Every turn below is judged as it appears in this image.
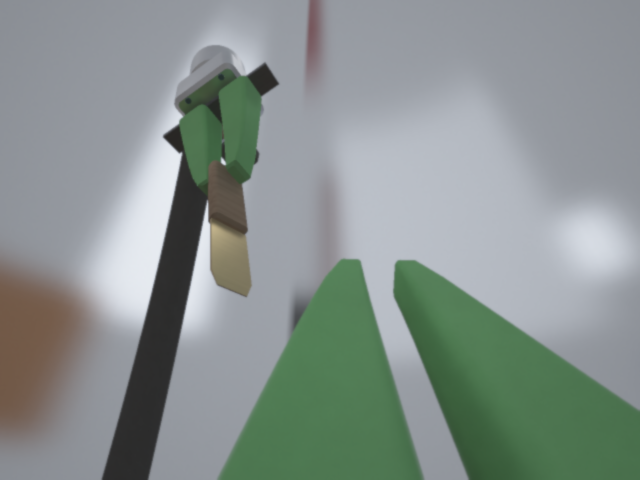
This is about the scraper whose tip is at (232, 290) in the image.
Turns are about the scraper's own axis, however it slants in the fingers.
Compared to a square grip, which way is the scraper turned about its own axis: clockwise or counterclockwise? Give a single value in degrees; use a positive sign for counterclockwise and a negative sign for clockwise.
18
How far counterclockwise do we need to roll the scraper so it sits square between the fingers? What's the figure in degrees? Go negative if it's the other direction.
-18
